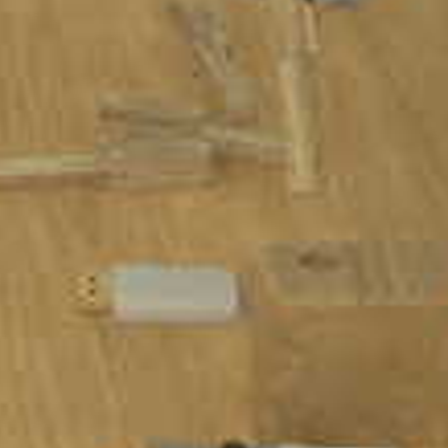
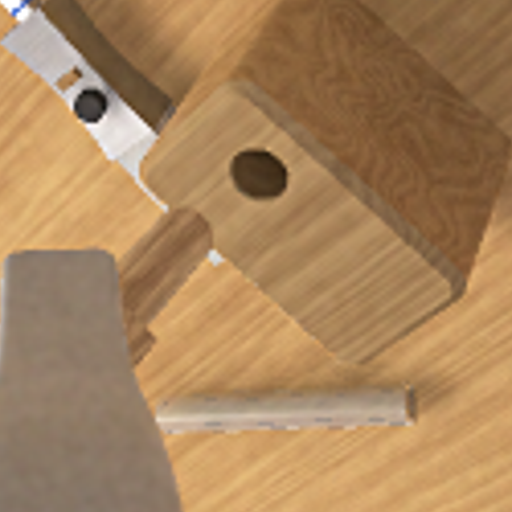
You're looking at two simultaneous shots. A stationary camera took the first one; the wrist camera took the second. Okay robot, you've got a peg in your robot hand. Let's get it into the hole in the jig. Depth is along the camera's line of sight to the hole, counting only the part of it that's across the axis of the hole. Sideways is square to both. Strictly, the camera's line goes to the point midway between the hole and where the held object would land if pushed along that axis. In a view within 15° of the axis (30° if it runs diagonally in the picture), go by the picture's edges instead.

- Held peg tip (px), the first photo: (308, 192)
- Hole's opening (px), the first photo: (319, 261)
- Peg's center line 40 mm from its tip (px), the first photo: (293, 16)
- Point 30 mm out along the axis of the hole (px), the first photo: (329, 141)
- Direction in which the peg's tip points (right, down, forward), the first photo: [0.08, 0.85, 0.53]
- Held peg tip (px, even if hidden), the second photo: (187, 231)
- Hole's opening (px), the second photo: (259, 175)
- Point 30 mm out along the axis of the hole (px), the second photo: (192, 291)
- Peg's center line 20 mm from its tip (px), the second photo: (136, 289)
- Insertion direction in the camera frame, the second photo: [0.41, -0.48, 0.77]
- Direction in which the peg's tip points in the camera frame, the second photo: [0.42, -0.31, 0.86]
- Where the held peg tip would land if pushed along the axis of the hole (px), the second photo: (229, 162)
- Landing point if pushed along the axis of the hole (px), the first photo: (302, 265)

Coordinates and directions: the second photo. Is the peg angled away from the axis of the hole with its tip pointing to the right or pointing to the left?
Right

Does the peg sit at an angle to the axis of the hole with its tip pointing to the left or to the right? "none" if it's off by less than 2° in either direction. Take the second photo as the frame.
Right

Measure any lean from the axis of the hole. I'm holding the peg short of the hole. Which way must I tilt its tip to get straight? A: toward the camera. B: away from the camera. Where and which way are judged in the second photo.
A

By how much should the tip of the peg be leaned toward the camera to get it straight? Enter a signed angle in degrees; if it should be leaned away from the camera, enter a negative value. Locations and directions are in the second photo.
10°
